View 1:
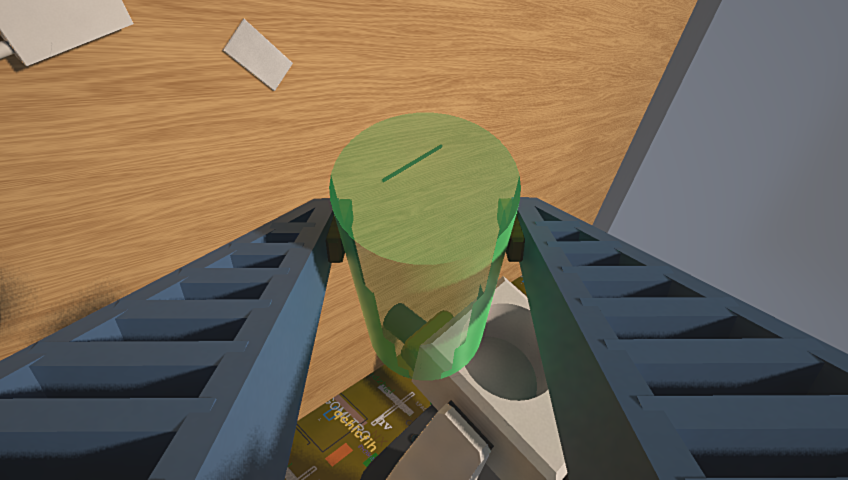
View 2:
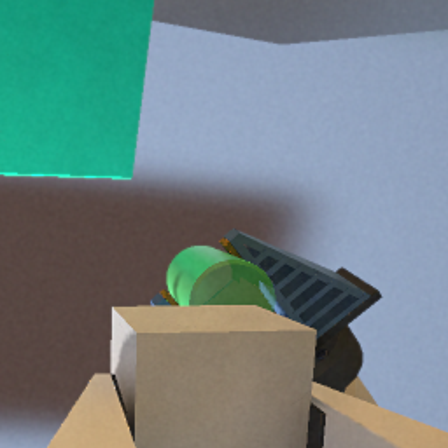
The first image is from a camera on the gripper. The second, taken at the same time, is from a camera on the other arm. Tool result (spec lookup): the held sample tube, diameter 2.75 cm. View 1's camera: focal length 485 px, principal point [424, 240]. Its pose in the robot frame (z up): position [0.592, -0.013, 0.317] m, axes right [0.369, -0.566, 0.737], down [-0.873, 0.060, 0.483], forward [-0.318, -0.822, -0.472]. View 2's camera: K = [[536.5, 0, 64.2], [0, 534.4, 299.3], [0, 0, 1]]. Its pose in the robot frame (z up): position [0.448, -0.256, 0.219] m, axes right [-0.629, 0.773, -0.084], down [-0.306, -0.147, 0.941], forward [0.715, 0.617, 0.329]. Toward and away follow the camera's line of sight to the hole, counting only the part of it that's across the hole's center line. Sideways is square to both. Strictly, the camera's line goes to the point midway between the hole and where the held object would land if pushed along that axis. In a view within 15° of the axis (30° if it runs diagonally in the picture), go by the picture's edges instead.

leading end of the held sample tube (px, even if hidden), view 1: [425, 324]
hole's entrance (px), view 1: [510, 349]
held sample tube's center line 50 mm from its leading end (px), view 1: [425, 204]
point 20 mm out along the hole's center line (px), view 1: [529, 318]
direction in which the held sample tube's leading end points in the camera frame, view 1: [0.00, 0.52, 0.85]
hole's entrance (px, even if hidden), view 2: [178, 372]
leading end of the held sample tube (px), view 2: [233, 302]
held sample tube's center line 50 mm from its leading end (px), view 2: [202, 279]
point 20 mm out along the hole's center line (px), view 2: [160, 353]
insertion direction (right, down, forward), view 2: [0.08, 0.16, -0.98]
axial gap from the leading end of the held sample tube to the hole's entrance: 26.6 mm
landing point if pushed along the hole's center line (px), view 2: [270, 318]
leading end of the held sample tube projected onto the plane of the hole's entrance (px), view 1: [415, 365]
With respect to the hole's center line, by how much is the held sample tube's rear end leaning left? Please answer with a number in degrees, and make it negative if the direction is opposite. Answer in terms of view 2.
-8
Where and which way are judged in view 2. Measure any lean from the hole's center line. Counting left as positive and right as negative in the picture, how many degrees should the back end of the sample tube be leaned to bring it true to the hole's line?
8°
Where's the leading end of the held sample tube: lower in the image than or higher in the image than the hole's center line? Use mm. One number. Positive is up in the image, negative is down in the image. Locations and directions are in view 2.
+14.8
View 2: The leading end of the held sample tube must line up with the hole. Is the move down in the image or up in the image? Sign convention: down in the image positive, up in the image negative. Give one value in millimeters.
+14.8
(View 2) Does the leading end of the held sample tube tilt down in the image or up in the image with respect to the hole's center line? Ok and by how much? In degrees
down, 1 degree
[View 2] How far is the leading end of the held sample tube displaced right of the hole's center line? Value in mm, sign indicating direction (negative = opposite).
+25.0
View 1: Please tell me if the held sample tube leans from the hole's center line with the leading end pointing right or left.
right
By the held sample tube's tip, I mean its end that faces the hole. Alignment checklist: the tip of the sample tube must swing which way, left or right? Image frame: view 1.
left
